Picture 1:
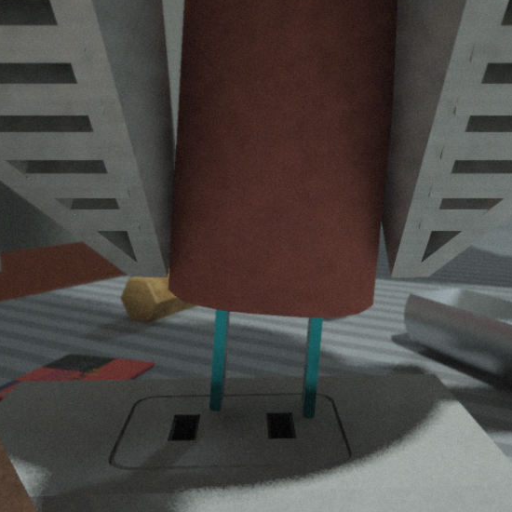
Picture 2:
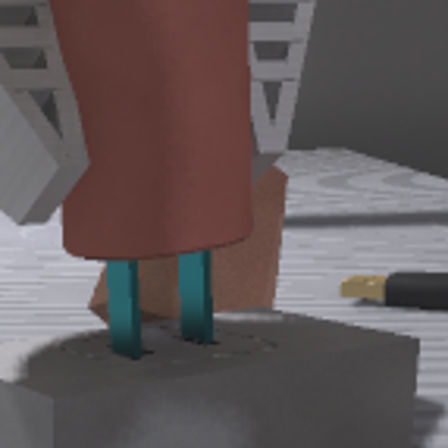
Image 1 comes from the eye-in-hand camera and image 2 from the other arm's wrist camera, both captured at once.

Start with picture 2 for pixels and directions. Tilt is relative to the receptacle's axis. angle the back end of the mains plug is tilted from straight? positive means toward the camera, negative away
+3°
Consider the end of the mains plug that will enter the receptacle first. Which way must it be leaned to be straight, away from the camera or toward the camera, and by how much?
Toward the camera, 3°
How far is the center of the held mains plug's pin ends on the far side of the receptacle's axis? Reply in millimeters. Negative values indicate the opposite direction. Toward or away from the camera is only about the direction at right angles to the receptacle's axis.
-6.1
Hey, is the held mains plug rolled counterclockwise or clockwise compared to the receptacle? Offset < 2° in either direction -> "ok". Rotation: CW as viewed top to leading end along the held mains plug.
Clockwise
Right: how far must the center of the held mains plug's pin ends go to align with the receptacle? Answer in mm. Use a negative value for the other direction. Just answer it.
+0.4
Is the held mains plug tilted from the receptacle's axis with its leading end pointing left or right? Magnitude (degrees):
Right, 4°
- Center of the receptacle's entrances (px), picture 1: (232, 426)
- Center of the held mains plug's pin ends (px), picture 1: (262, 407)
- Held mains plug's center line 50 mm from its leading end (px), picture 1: (290, 37)
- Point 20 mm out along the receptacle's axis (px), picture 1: (230, 277)
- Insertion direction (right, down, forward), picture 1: [0.00, 0.99, 0.14]
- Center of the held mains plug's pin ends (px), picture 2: (162, 348)
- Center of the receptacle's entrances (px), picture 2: (165, 344)
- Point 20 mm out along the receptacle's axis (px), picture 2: (167, 214)
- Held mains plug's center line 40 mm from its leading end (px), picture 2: (149, 71)
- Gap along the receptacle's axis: 0.7 mm
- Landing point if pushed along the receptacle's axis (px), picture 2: (162, 352)
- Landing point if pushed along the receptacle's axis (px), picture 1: (262, 411)
